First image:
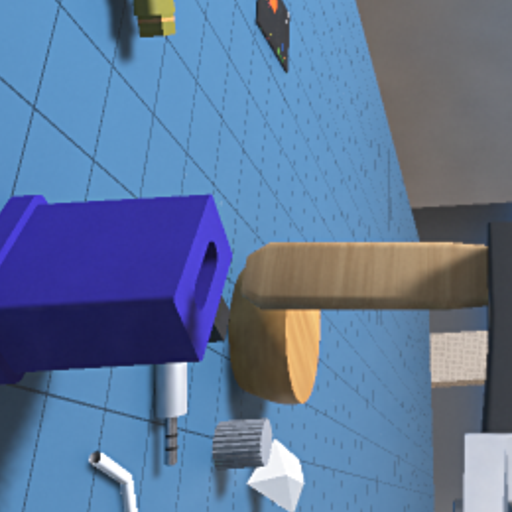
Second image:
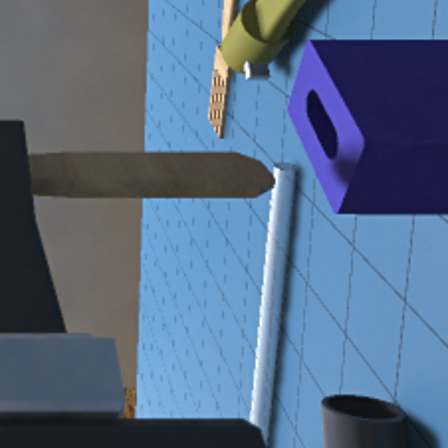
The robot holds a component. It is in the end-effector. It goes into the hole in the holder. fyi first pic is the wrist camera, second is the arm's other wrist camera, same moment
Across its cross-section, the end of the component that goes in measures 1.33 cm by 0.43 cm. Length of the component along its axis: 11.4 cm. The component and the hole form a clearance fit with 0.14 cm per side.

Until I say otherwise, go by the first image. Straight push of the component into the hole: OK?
Not yet. Swing the component's rear end 3° toward the top of the picture, pivoting on its leading end. Turn it 20° clockwise, as seen from its rear end. Shift the component 9.5 mm further from the camera. Then push it straight in.
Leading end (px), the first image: [245, 275]
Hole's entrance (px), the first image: [206, 274]
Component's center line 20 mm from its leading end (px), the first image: [350, 275]
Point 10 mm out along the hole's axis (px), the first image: [255, 271]
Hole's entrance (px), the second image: [321, 123]
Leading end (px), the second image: [266, 174]
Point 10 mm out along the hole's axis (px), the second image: [267, 123]
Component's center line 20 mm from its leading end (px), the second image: [160, 174]
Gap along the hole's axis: 10.9 mm
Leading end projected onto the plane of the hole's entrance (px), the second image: [325, 174]
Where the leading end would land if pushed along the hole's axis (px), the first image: [188, 278]
